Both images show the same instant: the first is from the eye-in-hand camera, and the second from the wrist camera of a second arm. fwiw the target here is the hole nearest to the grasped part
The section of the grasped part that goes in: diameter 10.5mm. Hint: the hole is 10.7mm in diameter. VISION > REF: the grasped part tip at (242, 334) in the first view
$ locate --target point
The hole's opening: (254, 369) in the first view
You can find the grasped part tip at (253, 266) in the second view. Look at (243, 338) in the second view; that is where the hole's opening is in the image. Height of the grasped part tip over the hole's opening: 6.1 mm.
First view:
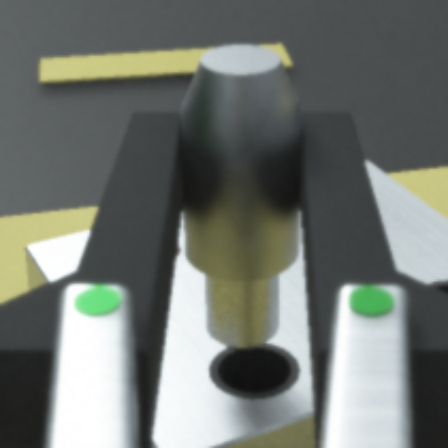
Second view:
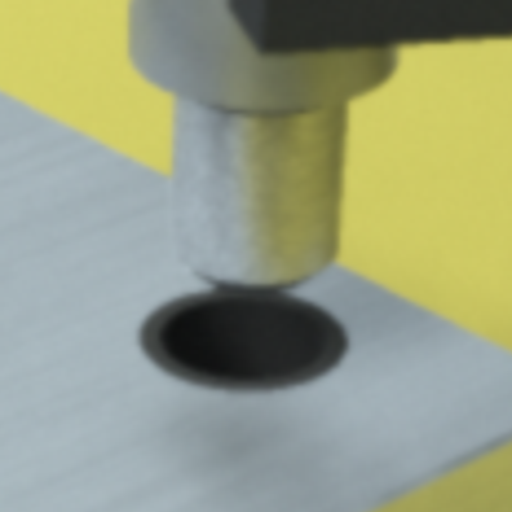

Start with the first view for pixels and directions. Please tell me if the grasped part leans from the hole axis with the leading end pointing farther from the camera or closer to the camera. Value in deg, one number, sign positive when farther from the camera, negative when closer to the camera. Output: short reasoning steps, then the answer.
If it were straight, the grasped part would be seen about 55° from end-on
It's seen about 55° from end-on
Its upper end leans 55 - 55 = 0°
Answer: 0
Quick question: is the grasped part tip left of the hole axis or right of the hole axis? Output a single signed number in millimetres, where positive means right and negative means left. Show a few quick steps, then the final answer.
Leading end at (242, 334), hole at (254, 369)
Gap along the axis ≈ 6.1 mm
Pushed straight in, it lands at (242, 369)
Its miss has a component of 11.7 px left
Scale that way ≈ 6.88 px/mm
Offset = 11.7 / 6.88 = 1.7 mm
Answer: -1.7
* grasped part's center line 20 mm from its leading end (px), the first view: (241, 212)
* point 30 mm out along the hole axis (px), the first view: (253, 187)
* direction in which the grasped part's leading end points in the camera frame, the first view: [0.00, 0.92, 0.38]
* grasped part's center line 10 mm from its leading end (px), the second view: (260, 116)
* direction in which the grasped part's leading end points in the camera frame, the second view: [0.00, 0.77, 0.64]
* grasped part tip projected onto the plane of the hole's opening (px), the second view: (248, 352)
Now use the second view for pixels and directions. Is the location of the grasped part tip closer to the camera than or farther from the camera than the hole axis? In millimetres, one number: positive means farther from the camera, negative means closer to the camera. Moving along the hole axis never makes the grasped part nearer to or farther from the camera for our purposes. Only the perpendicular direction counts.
-1.7
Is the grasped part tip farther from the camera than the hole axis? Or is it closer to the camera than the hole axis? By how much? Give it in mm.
1.7 mm closer
